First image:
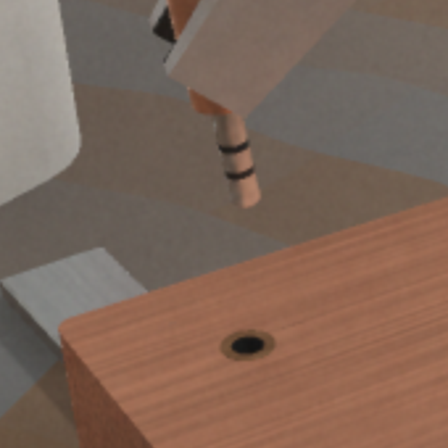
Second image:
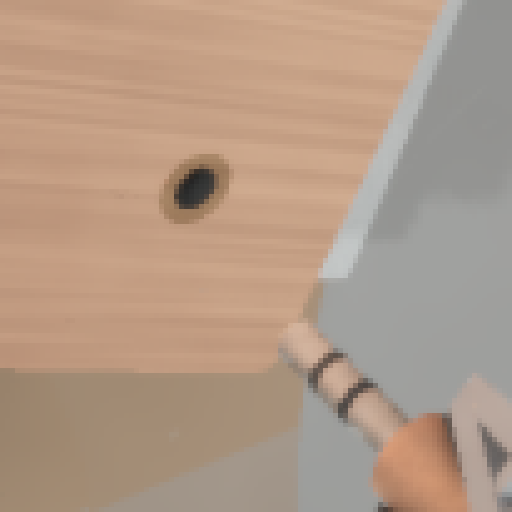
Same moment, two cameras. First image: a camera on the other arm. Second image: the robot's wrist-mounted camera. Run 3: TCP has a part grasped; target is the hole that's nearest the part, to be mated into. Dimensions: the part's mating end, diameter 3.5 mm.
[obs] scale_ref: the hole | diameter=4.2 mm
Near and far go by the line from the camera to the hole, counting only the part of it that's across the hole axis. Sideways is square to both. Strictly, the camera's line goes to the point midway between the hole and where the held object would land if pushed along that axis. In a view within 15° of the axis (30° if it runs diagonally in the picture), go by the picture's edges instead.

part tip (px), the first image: [246, 202]
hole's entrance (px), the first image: [247, 345]
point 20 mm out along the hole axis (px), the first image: [232, 204]
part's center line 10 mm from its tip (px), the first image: [230, 129]
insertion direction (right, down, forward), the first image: [0.00, 0.82, 0.58]
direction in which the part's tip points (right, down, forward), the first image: [0.09, 0.78, 0.61]
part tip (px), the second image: [292, 335]
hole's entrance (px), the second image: [195, 188]
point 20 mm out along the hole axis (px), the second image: [325, 332]
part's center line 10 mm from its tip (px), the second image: [375, 419]
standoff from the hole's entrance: 19 mm
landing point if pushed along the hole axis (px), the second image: [169, 196]
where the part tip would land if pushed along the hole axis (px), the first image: [260, 336]

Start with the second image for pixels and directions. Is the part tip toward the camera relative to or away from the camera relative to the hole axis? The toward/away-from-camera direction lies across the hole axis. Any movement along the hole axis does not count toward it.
toward

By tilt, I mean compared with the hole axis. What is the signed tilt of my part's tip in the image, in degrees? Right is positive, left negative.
-3°

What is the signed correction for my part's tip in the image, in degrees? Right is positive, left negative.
3°

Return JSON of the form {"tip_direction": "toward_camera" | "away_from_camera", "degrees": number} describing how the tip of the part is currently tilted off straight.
{"tip_direction": "toward_camera", "degrees": 5}

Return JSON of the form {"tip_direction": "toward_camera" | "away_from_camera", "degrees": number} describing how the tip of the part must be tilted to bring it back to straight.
{"tip_direction": "away_from_camera", "degrees": 5}

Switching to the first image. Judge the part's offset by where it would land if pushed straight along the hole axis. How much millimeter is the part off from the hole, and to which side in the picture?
2 mm to the right

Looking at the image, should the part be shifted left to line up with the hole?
Yes

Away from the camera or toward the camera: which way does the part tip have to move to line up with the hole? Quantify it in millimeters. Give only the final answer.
toward, 2 mm

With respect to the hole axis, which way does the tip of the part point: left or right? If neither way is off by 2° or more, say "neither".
right

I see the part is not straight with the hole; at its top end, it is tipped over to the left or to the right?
It is tipped to the left.
